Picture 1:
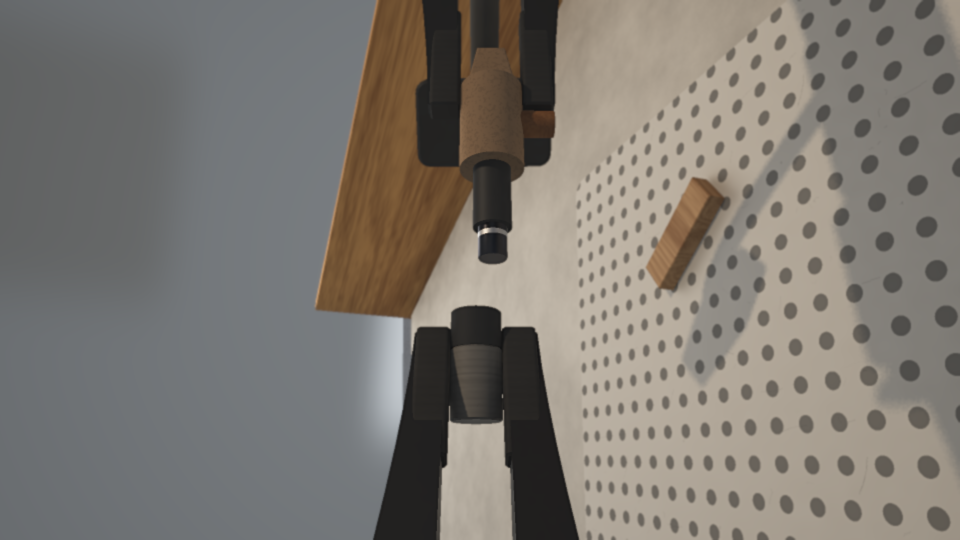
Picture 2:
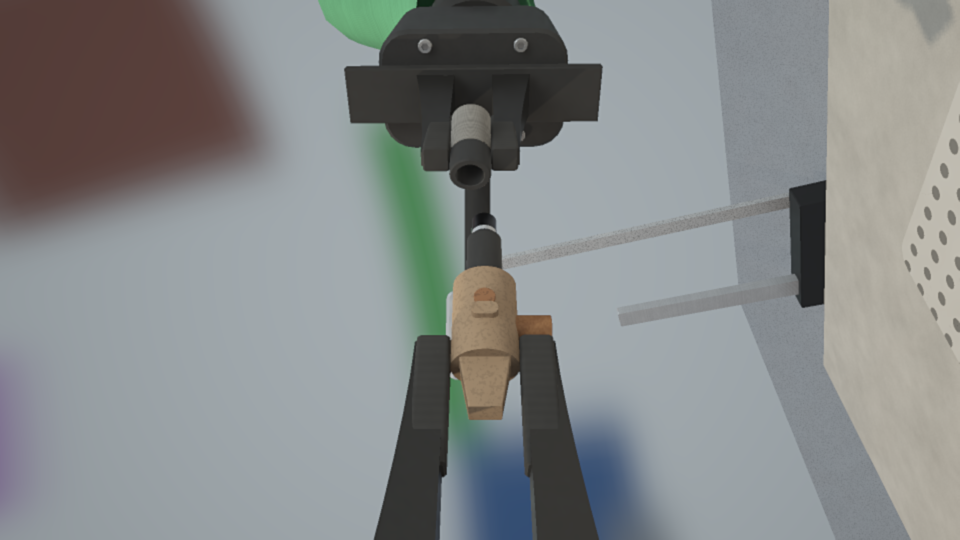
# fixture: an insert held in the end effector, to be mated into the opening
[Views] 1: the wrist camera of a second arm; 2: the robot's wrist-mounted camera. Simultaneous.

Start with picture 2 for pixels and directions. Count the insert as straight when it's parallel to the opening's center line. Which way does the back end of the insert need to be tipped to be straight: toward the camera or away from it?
The back end needs to be tipped away from the camera.

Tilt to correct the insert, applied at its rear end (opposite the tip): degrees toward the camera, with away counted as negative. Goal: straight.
-3°

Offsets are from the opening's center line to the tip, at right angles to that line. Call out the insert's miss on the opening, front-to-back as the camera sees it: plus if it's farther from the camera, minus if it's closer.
+7.1 mm

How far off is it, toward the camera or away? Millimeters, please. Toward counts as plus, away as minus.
-7.1 mm

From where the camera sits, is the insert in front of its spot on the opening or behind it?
behind

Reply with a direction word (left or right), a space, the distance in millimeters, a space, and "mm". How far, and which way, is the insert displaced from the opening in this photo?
right 3.8 mm
